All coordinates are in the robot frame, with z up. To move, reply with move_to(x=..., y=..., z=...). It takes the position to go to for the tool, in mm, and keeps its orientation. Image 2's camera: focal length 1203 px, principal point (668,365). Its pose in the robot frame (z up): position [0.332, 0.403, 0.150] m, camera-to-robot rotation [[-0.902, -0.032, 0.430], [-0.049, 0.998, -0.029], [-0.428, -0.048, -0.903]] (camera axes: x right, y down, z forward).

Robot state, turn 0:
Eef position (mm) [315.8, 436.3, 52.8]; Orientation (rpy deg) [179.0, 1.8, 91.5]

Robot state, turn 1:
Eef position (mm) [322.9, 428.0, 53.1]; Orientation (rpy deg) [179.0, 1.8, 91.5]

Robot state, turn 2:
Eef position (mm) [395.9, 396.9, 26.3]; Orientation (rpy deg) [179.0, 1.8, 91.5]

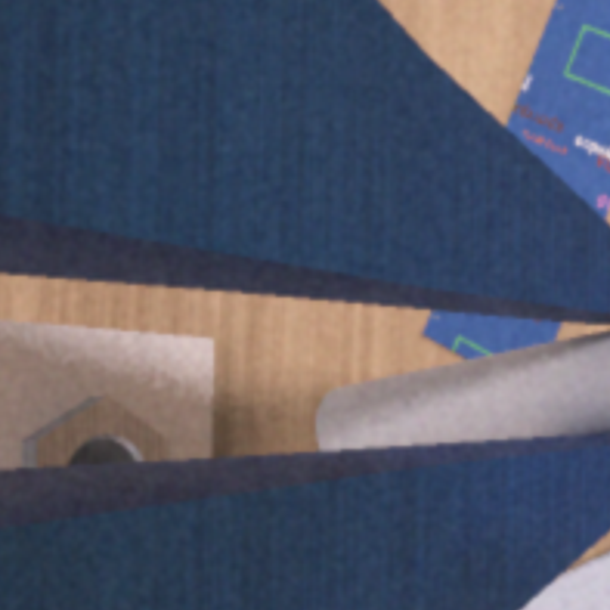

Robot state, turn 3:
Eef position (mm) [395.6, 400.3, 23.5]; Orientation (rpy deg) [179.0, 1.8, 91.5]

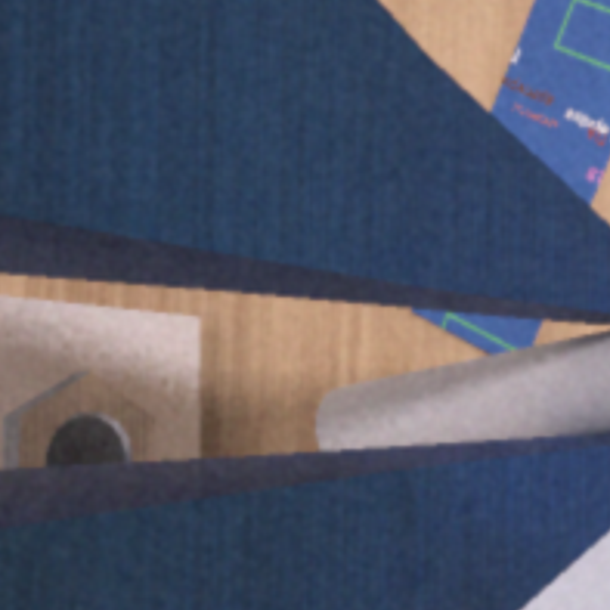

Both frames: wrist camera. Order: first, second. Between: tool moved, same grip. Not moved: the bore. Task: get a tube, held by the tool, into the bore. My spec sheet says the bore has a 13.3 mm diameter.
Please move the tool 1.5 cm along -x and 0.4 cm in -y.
move_to(x=380.6, y=396.3, z=23.5)
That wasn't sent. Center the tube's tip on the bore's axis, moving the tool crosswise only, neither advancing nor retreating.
move_to(x=395.3, y=404.0, z=26.4)
